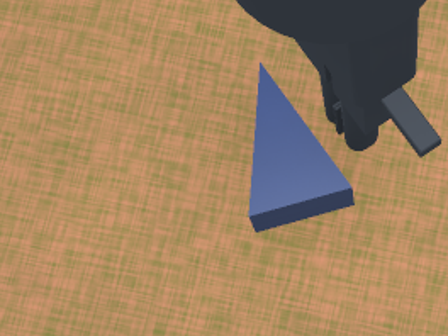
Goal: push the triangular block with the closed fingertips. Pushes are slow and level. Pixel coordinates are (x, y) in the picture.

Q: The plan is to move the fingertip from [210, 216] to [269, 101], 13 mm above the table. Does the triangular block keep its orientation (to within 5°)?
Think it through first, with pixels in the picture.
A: In the picture, it goes mostly up.
The center of mass is at [289, 164].
The push's line passes left of the center of mass.
Pushing up, left of the center of mass, turns it clockwise.
Answer: No.
